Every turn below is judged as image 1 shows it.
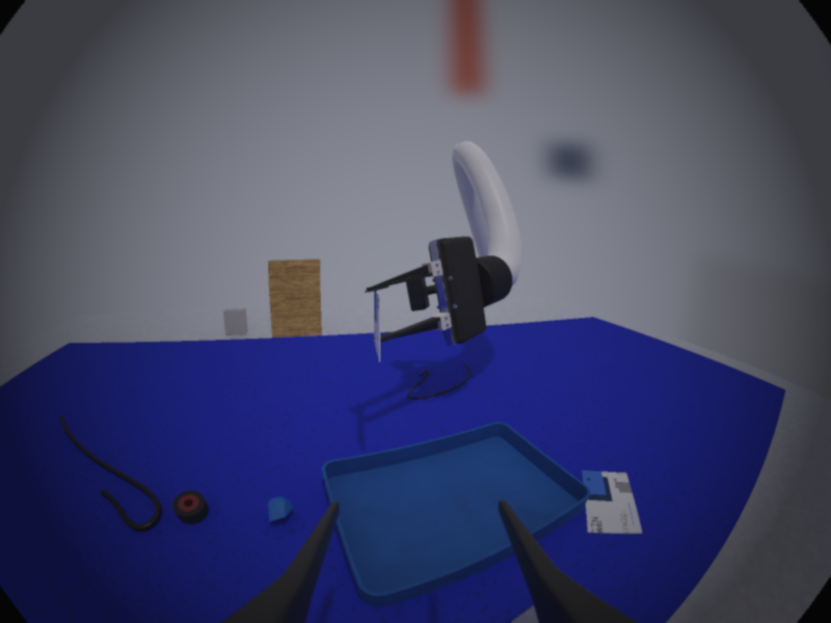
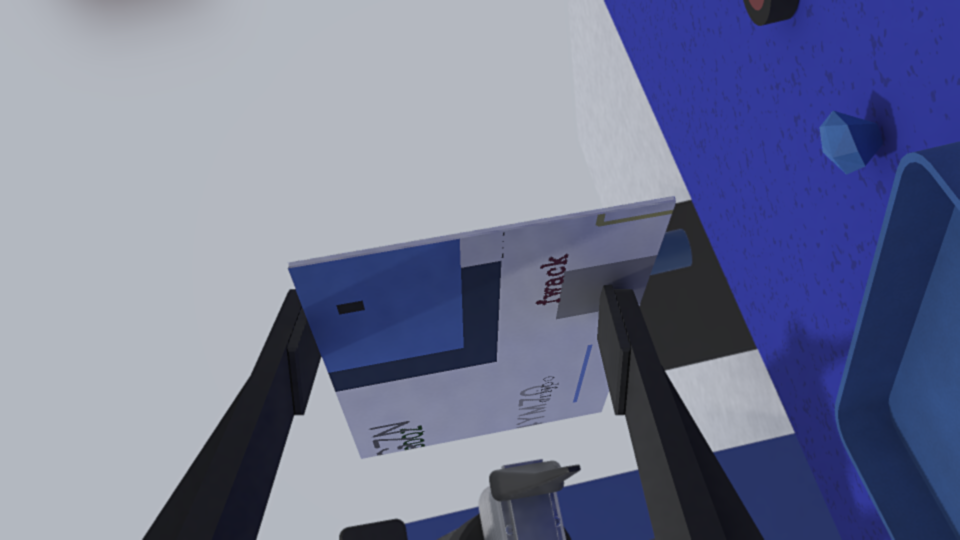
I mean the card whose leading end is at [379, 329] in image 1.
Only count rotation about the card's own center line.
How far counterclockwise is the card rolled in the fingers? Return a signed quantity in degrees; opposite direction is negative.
-11
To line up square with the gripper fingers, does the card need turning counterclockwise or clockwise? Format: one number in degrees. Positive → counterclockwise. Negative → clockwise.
+11
